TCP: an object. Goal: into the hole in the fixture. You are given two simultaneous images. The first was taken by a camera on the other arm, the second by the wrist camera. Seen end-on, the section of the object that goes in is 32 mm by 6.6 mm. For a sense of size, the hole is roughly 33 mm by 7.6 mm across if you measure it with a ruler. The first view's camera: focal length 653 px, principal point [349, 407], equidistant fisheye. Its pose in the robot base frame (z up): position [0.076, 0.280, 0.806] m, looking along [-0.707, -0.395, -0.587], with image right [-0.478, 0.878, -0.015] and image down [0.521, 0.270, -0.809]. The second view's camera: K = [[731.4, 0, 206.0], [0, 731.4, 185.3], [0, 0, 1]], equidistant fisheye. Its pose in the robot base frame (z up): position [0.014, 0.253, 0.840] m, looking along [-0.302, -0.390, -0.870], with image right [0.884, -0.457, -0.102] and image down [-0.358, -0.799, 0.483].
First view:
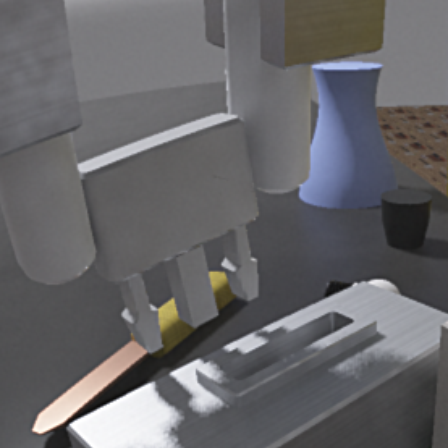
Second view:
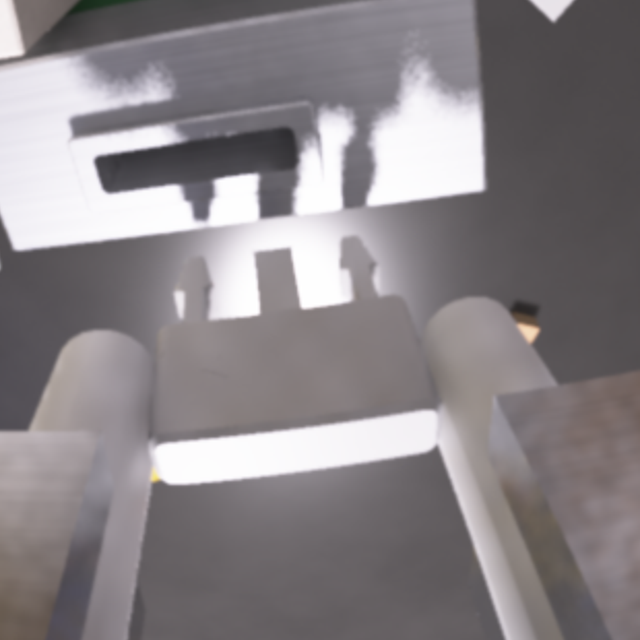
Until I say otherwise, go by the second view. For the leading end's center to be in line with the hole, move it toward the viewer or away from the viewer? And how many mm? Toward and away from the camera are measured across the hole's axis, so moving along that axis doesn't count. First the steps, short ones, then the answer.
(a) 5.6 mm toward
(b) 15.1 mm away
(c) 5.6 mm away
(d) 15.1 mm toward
The second view: leading end at [274, 263], hole at [194, 161]
The first view: leading end at [198, 318], hole at [290, 342]
Let g be the gap along the axis, d the offset away from the second view's camera, and s the offset to the right in the second view
s ≈ 15.0 mm
In the second view it looks 12.9 mm out along the axis: 0.47 g + 0.87 d - 0.12 s = 12.9
In the first view it looks 7.0 mm out along the axis: 0.87 g + 0.46 d - 0.19 s = 7.0
Solving: g = 3.3 mm, d = 15.1 mm
Answer: d
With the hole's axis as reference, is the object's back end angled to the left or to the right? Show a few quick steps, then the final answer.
Leading end at [274, 263]
30 mm back along its center line: [290, 389]
If it were straight, that would be at [268, 392]
The difference has a component of 21.8 px to the right
At about 7.51 px/mm, that's 21.8 / 7.51 = 2.9 mm
Its back end leans asin(2.9 / 30) = 6° that way, so its leading end points to the left
Answer: right
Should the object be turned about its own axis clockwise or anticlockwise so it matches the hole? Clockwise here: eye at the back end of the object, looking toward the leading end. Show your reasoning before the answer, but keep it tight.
Across its leading end, its midline runs from [188, 274] to [360, 251]
Matched to the hole, that would run from [189, 278] to [359, 247]
So it's rolled about 3° clockwise
Answer: anticlockwise
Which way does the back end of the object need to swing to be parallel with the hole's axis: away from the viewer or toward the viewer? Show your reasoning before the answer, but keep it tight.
If it were straight, the object would be seen about 35° from end-on
It's seen about 34° from end-on
Its back end leans 35 - 34 = 1° toward the viewer, so its leading end points away from the viewer
Answer: away
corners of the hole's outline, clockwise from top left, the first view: [216, 367], [332, 310], [357, 320], [239, 381]
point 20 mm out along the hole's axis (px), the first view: [283, 254]
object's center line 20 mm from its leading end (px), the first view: [178, 236]
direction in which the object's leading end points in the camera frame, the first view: [0.09, 0.76, 0.64]
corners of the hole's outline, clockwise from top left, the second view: [90, 155], [293, 125], [300, 168], [103, 195]
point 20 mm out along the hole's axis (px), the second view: [177, 229]
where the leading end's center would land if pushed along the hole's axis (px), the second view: [274, 252]
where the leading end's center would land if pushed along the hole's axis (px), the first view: [200, 331]
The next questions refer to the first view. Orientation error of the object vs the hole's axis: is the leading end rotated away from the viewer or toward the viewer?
away
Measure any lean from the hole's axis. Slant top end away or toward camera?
away
